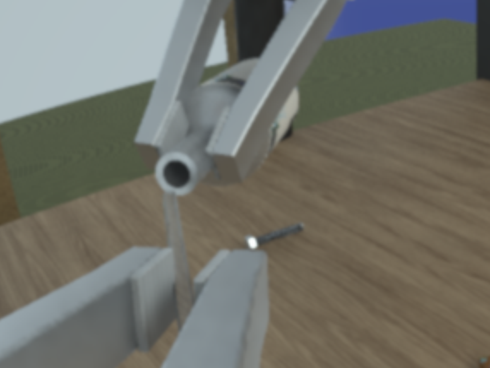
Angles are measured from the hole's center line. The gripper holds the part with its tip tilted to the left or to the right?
The tip is tilted to the left.
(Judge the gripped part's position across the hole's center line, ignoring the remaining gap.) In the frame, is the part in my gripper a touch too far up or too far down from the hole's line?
down
